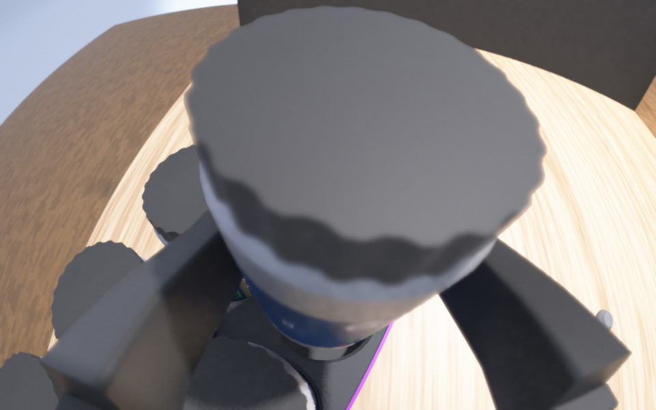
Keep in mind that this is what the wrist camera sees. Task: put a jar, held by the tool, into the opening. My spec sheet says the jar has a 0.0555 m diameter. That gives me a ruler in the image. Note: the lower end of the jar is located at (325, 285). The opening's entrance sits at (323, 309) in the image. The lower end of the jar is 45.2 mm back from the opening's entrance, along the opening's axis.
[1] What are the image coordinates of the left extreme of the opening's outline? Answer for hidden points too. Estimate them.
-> (272, 304)

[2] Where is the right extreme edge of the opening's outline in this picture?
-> (374, 311)

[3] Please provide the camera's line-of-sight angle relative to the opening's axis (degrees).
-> 16.3°

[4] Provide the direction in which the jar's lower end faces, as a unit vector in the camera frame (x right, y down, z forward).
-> [-0.08, 0.53, 0.84]

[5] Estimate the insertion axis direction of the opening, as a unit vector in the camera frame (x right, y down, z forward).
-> [-0.03, 0.60, 0.80]

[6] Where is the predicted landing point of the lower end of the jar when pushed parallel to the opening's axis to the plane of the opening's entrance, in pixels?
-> (323, 313)

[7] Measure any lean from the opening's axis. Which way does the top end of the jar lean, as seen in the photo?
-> Right

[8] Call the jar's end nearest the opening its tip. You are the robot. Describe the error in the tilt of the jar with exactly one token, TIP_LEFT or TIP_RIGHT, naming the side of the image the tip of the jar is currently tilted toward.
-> TIP_LEFT

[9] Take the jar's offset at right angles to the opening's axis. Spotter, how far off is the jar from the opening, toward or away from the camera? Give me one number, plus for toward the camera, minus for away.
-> +2.5 mm

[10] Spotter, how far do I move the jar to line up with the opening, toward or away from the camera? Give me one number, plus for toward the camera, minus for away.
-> -2.5 mm

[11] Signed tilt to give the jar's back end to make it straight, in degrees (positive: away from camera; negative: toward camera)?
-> +4.1°

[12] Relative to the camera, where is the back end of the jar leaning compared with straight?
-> Toward the camera
